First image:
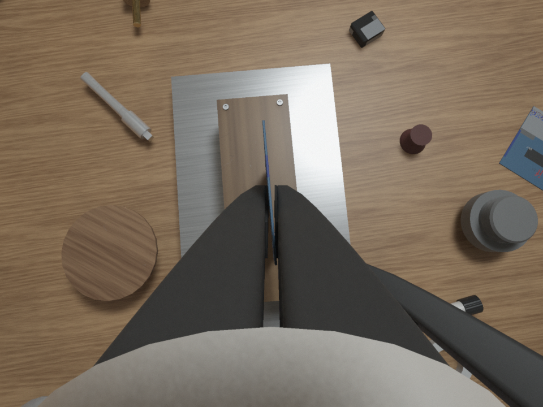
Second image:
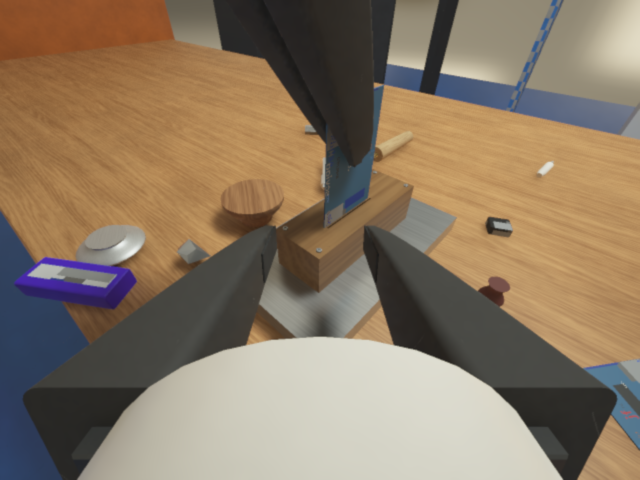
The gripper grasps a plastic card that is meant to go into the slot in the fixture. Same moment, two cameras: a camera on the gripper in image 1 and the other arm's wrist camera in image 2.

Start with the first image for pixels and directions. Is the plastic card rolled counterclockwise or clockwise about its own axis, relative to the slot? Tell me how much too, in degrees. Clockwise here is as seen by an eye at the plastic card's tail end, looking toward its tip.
0 degrees

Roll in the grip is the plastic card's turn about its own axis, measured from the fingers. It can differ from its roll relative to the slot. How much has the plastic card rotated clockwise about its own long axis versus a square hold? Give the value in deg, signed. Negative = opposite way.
-5

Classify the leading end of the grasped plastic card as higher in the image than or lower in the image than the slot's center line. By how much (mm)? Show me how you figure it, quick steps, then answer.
Tip at [270, 213], slot at [270, 207]
Gap along the axis ≈ 2.2 mm
Pushed straight in, it lands at [270, 214]
Its miss has a component of 6.5 px down in the image
Scale that way ≈ 1.65 px/mm
Offset = 6.5 / 1.65 = 3.9 mm
Answer: lower, 3.9 mm
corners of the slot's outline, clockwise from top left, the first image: [265, 165], [267, 165], [275, 251], [272, 251]
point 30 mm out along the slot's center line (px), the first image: [269, 201]
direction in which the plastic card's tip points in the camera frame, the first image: [0.00, 0.13, 0.99]
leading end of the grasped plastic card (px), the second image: [347, 212]
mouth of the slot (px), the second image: [350, 212]
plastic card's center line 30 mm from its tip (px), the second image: [350, 178]
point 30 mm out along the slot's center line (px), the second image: [353, 179]
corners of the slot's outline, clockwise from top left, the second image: [327, 227], [369, 198], [370, 199], [329, 228]
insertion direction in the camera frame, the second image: [-0.01, 0.74, 0.67]
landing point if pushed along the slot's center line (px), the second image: [346, 214]

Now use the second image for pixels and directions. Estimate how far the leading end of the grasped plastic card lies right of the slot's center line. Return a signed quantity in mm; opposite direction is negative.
-2.5

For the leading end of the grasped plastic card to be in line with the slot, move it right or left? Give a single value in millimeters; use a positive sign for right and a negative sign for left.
+2.5

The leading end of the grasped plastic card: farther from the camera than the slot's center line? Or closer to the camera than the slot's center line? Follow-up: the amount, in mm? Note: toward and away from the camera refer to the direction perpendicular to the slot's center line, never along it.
closer, 3.1 mm

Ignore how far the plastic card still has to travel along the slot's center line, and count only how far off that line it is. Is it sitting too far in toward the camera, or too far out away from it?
Too far in toward the camera
